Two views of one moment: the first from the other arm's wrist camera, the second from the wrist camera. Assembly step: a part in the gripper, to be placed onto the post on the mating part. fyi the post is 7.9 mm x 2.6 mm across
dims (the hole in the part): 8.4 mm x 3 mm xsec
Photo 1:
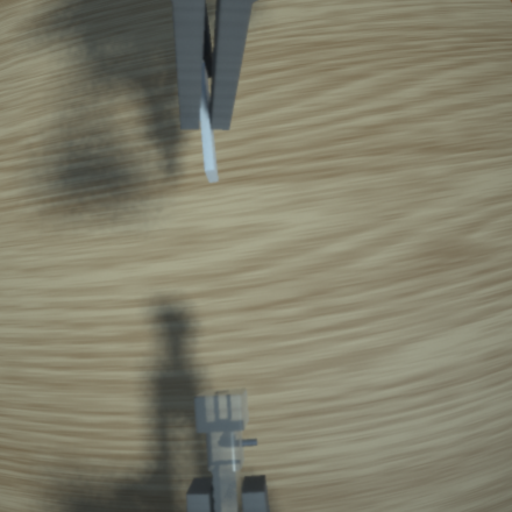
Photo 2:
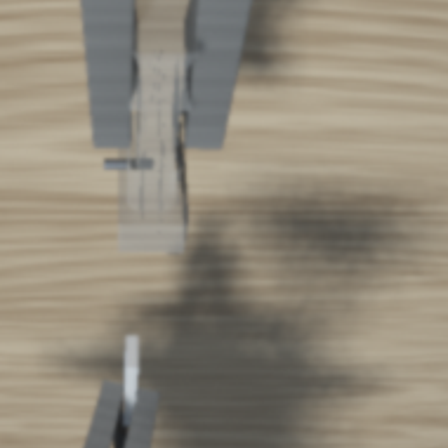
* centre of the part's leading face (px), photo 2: [150, 211]

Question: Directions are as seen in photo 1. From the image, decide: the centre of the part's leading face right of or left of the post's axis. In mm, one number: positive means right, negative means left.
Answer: -1.7

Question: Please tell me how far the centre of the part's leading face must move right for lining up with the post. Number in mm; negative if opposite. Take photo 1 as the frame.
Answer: +1.7
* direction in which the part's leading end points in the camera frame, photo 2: [-0.01, 0.48, 0.87]
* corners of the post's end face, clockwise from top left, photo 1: [204, 171], [214, 169], [218, 181], [209, 182]
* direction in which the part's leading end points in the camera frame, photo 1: [-0.06, -0.92, 0.38]

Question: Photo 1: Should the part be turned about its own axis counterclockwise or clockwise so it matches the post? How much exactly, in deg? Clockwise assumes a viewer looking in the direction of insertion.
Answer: 0°

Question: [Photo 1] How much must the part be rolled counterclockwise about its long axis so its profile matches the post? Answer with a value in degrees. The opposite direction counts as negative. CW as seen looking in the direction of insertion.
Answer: 0
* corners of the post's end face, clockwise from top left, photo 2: [126, 335], [137, 335], [137, 367], [126, 367]
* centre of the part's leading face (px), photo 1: [221, 392]
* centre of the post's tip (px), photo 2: [132, 351]
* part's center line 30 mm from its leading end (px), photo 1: [228, 507]
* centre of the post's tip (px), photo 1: [211, 176]

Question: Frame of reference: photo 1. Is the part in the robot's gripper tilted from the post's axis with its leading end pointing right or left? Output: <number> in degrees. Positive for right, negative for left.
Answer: 0
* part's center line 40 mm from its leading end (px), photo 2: [162, 37]
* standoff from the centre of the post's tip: 56.1 mm

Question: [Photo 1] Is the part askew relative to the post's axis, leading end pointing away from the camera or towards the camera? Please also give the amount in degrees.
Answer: 0°
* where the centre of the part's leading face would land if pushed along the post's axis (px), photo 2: [139, 352]
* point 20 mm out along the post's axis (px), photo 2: [134, 310]
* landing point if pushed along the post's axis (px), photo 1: [205, 176]
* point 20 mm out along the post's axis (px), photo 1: [217, 247]
